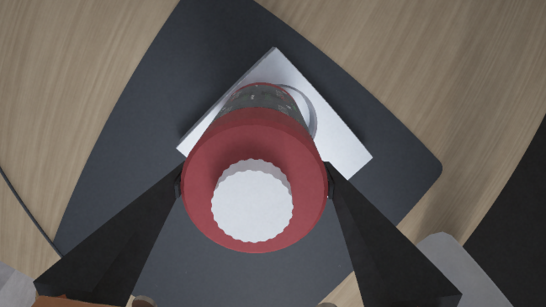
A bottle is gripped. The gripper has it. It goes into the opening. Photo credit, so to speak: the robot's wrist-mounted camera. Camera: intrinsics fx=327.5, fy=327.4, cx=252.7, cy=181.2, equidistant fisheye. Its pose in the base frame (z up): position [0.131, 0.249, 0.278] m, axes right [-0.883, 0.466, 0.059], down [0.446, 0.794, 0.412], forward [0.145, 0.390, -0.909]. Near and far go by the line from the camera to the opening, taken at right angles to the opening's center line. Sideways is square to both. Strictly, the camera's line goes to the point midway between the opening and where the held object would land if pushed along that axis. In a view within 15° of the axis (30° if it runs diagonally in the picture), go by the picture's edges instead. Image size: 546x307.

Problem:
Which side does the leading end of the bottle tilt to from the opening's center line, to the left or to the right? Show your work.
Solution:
Leading end at [261, 121]
50 mm back along its center line: [259, 138]
If it were straight, that would be at [267, 139]
The difference has a component of 7.3 px to the left
At about 1.57 px/mm, that's 7.3 / 1.57 = 4.6 mm
Its tail end leans asin(4.6 / 50) = 5° that way, so its leading end points to the right
Final answer: Right
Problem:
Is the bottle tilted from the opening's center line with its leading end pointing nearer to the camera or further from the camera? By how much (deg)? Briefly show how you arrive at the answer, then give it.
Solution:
Leading end at [261, 121]
50 mm back along its center line: [259, 138]
If it were straight, that would be at [267, 139]
The difference has a component of 4.0 px nearer to the camera
At about 1.49 px/mm, that's 4.0 / 1.49 = 2.7 mm
Its tail end leans asin(2.7 / 50) = 3° that way, so its leading end points further from the camera
Final answer: Further, 3°
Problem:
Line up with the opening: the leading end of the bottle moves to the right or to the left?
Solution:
Right
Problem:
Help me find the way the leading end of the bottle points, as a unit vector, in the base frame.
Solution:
[-0.09, 0.06, -0.99]
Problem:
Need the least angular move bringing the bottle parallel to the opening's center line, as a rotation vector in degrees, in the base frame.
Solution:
[-4, -5, 0]
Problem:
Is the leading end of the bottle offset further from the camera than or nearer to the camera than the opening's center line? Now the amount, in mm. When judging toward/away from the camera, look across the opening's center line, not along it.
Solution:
Nearer, 9.5 mm
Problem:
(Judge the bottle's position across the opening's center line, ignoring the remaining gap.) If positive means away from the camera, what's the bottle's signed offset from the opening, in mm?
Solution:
-9.5 mm
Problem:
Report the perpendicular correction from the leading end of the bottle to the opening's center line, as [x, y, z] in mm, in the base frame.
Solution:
[-8.9, 10.2, 0.0]
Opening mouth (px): [276, 125]
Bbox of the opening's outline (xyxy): [237, 86, 315, 162]
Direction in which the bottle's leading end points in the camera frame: [0.05, -0.40, 0.92]
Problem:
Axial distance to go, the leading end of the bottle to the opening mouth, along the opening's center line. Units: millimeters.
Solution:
Can't tell exactly from this far: roughly 0 to 14 mm. A closer look would help.
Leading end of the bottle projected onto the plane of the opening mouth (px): [260, 119]
